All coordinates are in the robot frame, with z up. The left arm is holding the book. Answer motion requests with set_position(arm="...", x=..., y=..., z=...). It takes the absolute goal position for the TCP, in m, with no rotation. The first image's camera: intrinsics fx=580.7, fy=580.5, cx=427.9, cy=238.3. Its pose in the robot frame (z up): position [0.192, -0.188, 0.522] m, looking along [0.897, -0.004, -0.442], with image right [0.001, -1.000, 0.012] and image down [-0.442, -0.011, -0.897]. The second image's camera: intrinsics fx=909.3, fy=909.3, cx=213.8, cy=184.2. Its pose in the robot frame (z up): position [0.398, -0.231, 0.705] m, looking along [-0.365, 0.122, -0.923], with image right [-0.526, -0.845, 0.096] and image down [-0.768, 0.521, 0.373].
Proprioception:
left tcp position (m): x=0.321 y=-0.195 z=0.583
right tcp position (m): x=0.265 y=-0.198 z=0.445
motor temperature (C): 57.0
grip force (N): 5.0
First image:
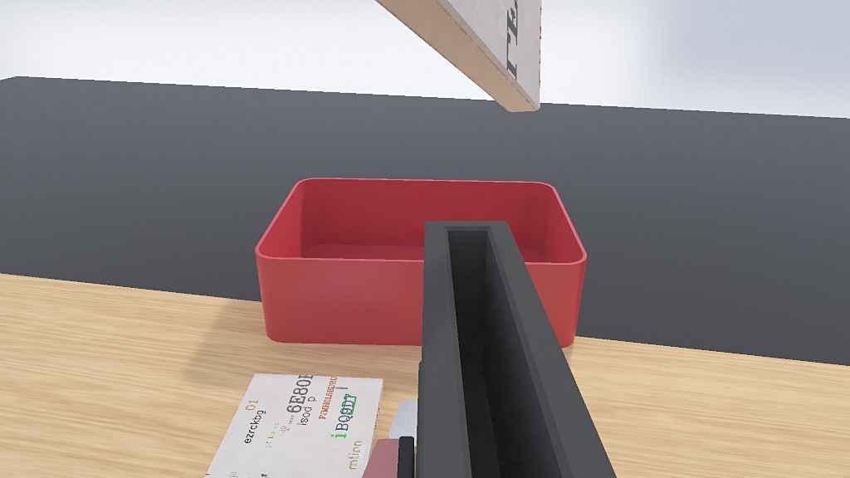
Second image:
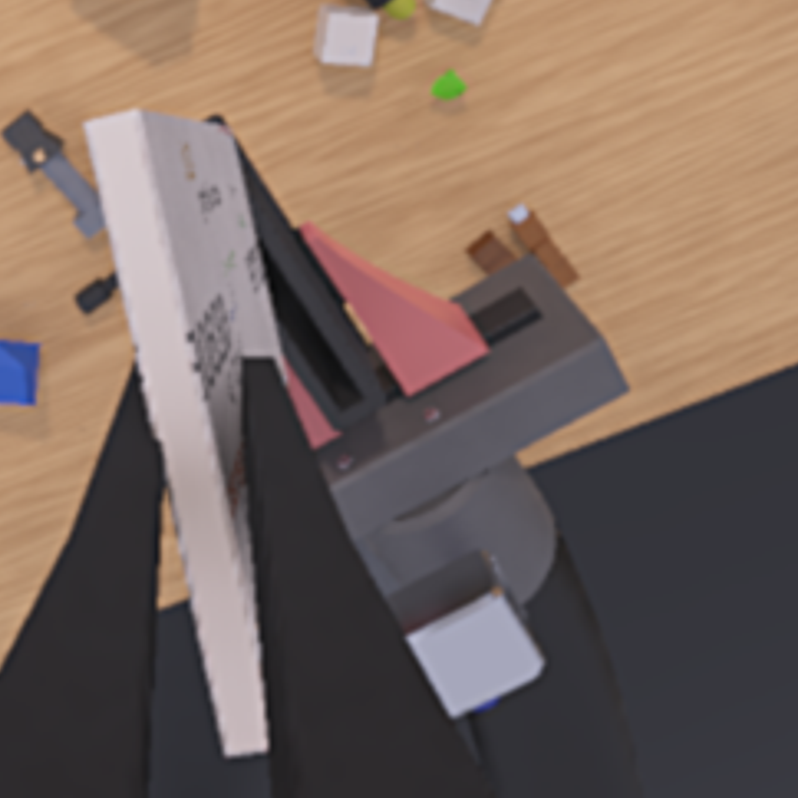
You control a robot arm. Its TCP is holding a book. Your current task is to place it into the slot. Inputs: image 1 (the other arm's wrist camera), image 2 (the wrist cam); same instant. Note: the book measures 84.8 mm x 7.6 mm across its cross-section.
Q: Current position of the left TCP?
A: x=0.321 y=-0.195 z=0.583

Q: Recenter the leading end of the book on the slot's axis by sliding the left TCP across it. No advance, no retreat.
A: set_position(arm="left", x=0.302, y=-0.195, z=0.585)
